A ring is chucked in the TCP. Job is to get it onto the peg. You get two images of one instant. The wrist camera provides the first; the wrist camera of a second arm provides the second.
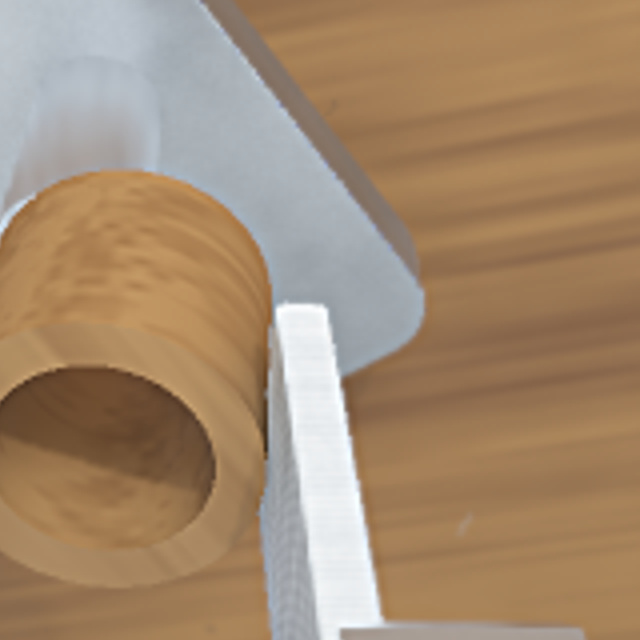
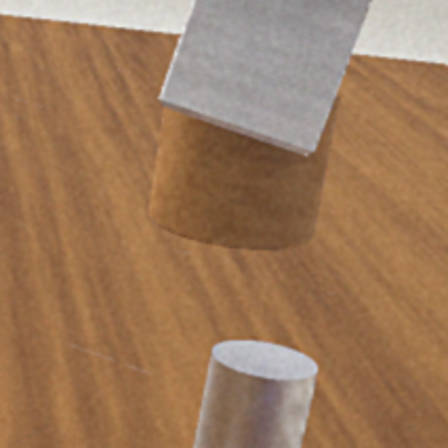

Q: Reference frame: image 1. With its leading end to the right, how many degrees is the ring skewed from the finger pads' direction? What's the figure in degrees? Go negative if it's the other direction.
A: 7
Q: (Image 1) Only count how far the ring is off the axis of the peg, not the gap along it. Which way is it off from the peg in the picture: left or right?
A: Right
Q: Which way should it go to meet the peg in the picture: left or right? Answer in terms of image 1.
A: Left
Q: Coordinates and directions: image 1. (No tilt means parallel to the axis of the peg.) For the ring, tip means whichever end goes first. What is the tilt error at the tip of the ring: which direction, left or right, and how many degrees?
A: Right, 2°
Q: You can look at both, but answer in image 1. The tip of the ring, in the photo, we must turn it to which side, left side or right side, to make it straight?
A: left
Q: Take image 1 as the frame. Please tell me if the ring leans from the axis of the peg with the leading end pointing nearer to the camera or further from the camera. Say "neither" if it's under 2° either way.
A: neither
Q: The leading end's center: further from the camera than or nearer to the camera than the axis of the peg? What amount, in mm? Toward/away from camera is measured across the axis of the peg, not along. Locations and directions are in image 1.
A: Nearer, 10.0 mm
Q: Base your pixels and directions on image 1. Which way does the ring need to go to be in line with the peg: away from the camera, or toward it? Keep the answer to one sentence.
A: It needs to go away from the camera.
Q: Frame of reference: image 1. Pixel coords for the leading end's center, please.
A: (130, 290)
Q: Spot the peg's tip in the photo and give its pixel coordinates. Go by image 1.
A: (68, 255)
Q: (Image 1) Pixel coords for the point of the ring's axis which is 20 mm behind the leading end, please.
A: (100, 446)
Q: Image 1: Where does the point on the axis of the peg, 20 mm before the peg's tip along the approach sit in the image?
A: (41, 385)
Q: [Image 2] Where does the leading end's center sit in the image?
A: (231, 223)
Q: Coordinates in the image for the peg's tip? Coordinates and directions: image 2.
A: (264, 359)
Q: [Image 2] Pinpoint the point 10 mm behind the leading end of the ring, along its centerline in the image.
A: (242, 158)
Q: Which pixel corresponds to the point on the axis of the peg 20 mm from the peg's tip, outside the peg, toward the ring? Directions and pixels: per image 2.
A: (291, 230)
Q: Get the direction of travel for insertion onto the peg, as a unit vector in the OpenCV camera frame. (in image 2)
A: [-0.11, 0.91, 0.40]
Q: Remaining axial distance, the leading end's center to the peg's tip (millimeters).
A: 17.4 mm
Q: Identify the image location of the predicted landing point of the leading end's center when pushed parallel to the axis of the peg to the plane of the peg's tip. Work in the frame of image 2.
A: (210, 332)
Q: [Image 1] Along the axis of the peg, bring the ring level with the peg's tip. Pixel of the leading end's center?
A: (144, 184)
